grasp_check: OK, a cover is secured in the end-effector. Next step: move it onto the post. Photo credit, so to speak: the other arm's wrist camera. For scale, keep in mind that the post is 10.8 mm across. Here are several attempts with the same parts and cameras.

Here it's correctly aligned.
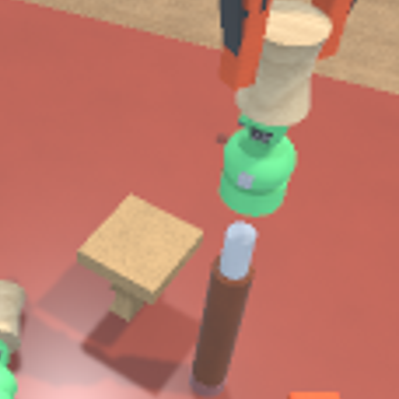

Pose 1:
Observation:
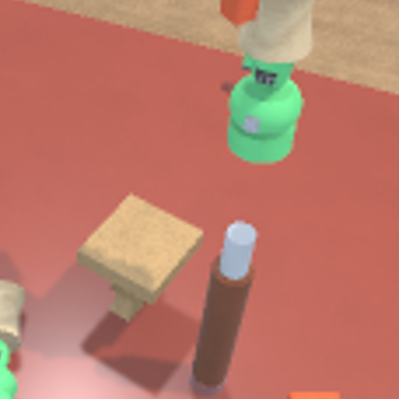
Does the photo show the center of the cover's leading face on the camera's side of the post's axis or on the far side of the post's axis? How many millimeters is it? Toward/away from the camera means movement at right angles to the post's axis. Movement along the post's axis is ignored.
far side, 13.0 mm
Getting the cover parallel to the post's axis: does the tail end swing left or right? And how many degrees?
right, 3 deg
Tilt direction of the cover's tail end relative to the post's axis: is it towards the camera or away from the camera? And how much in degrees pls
away, 1 deg
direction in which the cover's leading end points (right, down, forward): [0.03, 0.66, 0.75]

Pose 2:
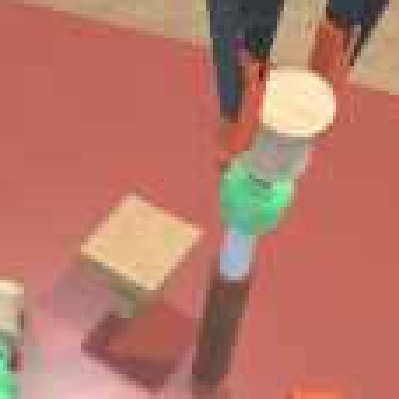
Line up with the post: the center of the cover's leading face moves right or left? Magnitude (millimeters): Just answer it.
left, 0.5 mm
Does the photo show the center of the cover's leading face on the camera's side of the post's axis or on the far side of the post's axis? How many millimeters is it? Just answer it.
far side, 1.6 mm
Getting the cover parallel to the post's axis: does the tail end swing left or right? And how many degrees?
left, 4 deg
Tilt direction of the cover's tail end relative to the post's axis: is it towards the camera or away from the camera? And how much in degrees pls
towards, 18 deg
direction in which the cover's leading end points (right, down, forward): [0.00, 0.37, 0.93]

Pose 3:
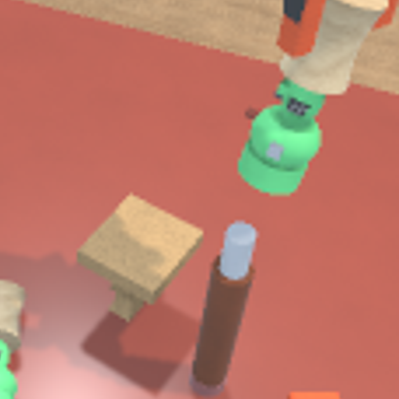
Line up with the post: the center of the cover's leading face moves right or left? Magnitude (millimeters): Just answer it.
left, 3.9 mm
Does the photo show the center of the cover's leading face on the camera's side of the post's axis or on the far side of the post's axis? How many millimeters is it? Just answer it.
far side, 8.4 mm
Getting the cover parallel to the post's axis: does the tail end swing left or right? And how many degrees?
left, 9 deg
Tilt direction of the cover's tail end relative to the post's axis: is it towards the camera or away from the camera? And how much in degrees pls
away, 11 deg
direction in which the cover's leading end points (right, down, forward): [-0.22, 0.72, 0.65]

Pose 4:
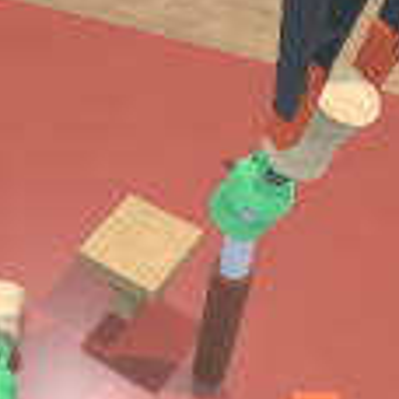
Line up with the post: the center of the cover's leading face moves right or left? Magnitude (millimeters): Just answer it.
right, 2.7 mm
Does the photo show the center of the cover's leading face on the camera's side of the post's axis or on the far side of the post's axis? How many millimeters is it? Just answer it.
camera's side, 2.8 mm
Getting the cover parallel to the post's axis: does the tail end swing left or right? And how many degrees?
left, 18 deg
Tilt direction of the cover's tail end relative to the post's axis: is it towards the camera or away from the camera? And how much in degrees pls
towards, 7 deg
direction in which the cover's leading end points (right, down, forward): [-0.28, 0.46, 0.84]

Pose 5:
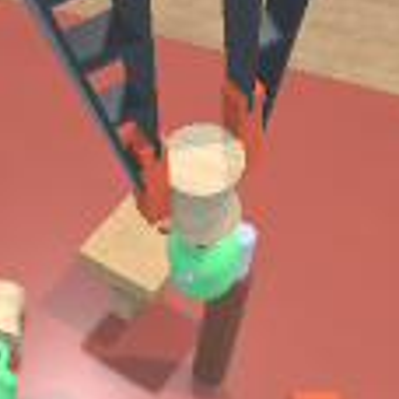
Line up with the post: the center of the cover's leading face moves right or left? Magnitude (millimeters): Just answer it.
right, 10.6 mm
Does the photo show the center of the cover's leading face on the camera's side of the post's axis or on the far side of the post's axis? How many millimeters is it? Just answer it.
camera's side, 26.2 mm
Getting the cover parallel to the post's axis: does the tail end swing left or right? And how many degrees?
right, 4 deg
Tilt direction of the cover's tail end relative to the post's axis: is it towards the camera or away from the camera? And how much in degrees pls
towards, 14 deg
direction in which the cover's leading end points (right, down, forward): [0.12, 0.46, 0.88]

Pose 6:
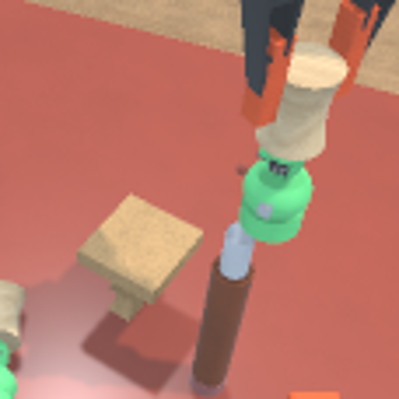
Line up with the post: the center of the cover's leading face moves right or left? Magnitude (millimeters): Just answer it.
left, 8.4 mm
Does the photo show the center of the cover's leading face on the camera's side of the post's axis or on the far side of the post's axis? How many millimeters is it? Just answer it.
far side, 3.6 mm
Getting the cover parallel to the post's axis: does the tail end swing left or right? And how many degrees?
right, 1 deg
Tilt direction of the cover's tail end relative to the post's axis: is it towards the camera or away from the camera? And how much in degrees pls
0 deg
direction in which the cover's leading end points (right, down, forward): [0.00, 0.64, 0.76]

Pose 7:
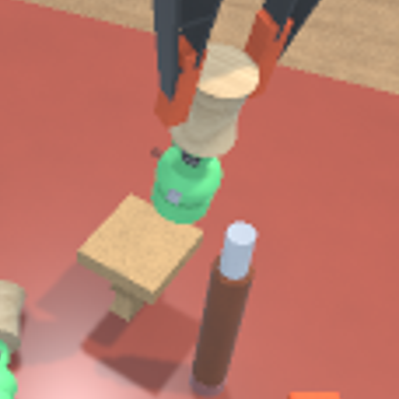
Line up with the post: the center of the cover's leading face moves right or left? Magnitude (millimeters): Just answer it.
right, 24.3 mm
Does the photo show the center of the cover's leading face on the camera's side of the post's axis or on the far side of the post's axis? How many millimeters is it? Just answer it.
far side, 9.5 mm
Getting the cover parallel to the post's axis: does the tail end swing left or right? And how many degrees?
left, 7 deg
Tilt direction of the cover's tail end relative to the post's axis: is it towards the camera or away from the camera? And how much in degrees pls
towards, 7 deg
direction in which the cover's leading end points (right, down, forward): [-0.10, 0.52, 0.85]
